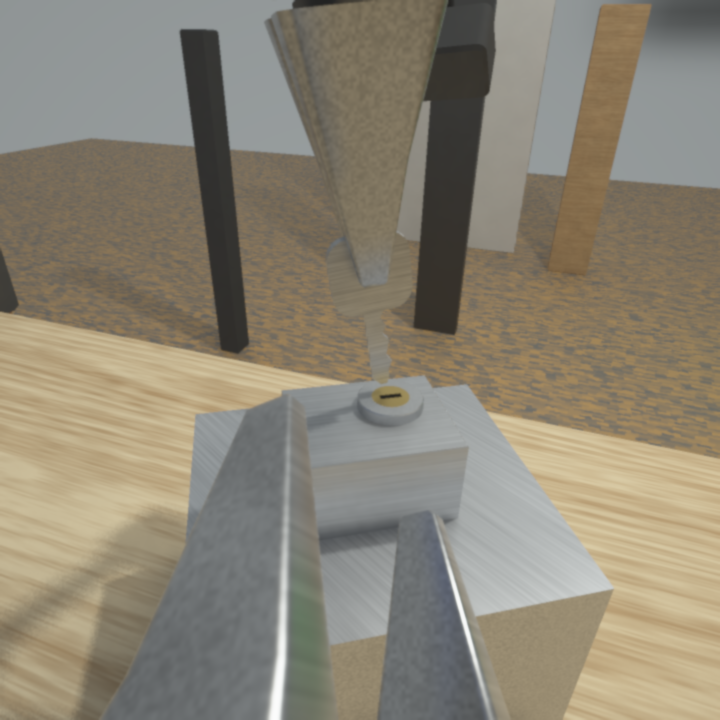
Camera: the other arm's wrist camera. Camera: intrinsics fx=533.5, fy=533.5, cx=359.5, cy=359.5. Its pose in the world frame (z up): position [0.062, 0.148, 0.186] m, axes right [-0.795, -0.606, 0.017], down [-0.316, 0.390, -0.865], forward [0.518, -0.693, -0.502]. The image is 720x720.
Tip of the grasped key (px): (383, 381)
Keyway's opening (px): (390, 396)
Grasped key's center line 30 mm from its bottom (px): (374, 307)
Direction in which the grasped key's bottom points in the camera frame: [0.13, 0.82, 0.55]
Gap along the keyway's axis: 0.36 cm
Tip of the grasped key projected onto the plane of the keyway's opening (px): (383, 390)
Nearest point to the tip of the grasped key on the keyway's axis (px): (391, 387)

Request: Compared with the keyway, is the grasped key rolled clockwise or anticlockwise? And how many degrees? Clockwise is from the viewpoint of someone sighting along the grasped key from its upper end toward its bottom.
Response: 0.0°

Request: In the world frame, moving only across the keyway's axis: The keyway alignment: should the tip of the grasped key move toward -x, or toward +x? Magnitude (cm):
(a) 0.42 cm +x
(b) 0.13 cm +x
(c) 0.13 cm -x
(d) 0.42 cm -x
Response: d

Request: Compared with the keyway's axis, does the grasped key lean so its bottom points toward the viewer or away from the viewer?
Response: Away

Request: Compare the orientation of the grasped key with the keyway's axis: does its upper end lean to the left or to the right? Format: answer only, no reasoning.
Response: Left

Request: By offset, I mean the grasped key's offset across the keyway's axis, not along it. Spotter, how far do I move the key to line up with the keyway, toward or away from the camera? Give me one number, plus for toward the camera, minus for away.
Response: +3.5 mm

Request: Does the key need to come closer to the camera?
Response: Yes.

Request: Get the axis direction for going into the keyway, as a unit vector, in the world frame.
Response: [0.00, 0.00, -1.00]

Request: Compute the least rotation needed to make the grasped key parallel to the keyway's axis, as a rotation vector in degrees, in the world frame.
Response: [8, -4, 0]

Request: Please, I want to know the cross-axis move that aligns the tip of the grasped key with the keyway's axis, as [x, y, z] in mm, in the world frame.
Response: [-4.2, 1.4, 0.0]
